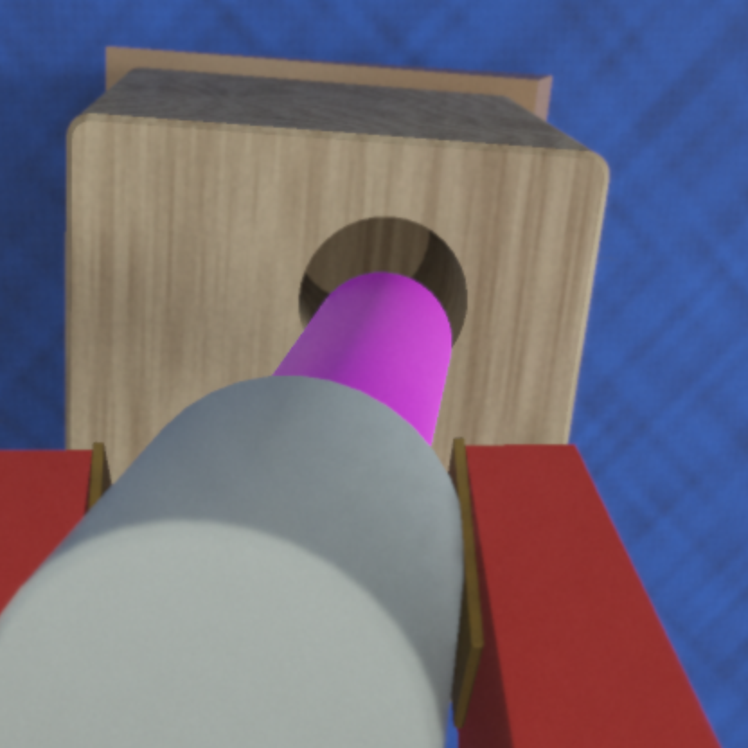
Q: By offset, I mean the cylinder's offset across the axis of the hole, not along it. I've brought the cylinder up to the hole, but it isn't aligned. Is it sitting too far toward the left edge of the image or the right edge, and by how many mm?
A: The left edge, 0.7 mm
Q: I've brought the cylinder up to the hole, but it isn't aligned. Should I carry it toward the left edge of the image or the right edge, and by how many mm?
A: The right edge, 0.7 mm
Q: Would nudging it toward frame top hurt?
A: No
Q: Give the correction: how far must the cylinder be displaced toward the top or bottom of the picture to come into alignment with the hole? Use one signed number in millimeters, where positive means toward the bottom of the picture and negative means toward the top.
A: -1.8 mm
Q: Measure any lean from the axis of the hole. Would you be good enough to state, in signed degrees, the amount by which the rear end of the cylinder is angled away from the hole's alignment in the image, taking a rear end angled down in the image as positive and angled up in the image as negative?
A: -3°
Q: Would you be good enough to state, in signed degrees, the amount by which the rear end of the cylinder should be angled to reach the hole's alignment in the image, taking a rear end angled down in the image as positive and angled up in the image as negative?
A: +3°
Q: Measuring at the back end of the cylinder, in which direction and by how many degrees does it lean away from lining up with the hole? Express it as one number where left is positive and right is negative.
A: +9°
